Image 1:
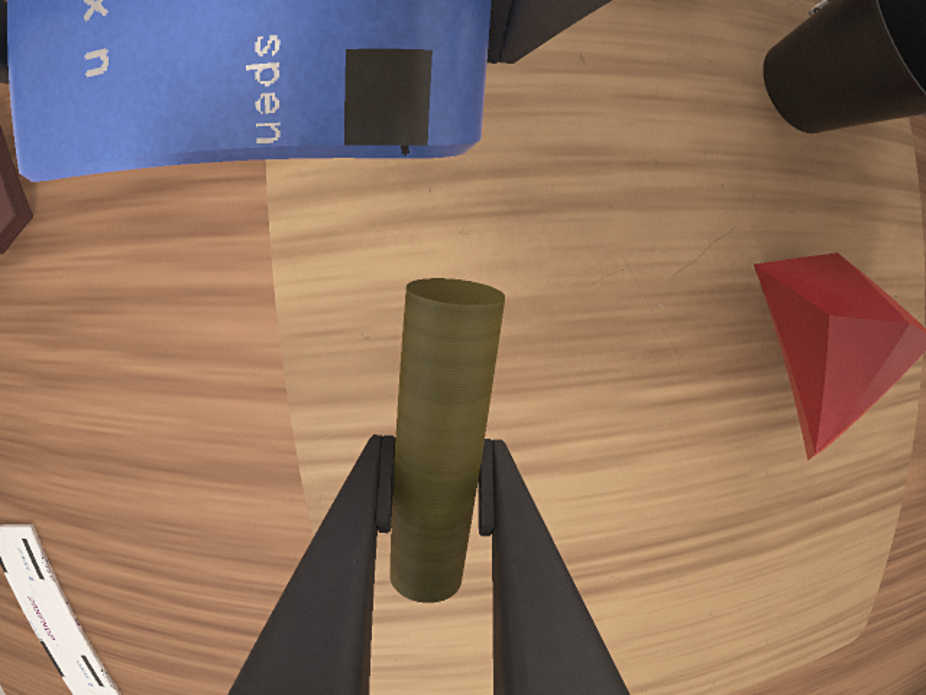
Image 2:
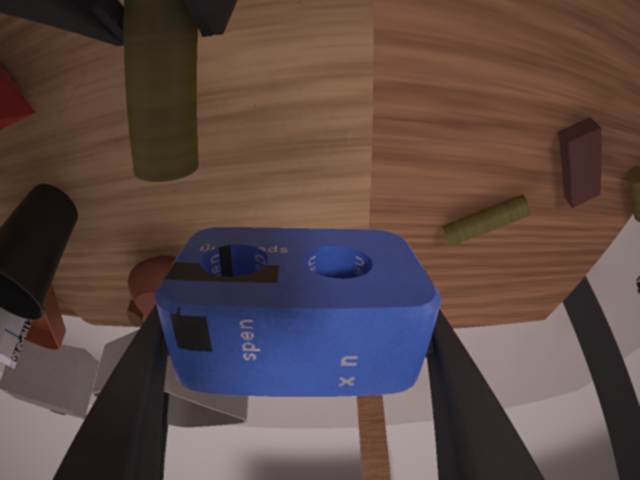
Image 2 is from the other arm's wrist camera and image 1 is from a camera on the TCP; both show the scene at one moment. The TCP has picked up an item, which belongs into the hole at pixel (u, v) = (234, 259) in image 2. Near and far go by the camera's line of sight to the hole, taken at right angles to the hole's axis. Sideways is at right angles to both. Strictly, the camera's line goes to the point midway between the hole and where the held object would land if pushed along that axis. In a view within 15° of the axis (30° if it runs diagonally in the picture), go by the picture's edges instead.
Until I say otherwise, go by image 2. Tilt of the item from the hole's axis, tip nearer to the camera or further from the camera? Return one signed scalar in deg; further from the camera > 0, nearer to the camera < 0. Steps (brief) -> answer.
If it were straight, the item would be seen about 78° from end-on
It's seen about 68° from end-on
Its rear end leans 78 - 68 = 10° nearer to the camera, so its tip points further from the camera
Answer: 10
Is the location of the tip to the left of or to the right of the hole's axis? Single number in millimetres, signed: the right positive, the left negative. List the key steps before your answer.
Tip at [166, 167], hole at [234, 259]
Gap along the axis ≈ 19.8 mm
Pushed straight in, it lands at [176, 258]
Its miss has a component of 57.0 px to the left
Scale that way ≈ 4.62 px/mm
Offset = 57.0 / 4.62 = 12.3 mm
Answer: -12.3
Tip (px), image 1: [455, 290]
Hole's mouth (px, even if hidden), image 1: [358, 135]
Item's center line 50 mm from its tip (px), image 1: [426, 566]
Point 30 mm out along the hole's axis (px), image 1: [362, 351]
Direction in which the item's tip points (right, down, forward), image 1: [0.11, -0.93, -0.35]
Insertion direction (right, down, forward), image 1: [0.06, -0.86, -0.50]
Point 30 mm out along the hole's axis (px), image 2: [228, 113]
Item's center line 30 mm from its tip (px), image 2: [161, 10]
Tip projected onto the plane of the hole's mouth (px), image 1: [465, 139]
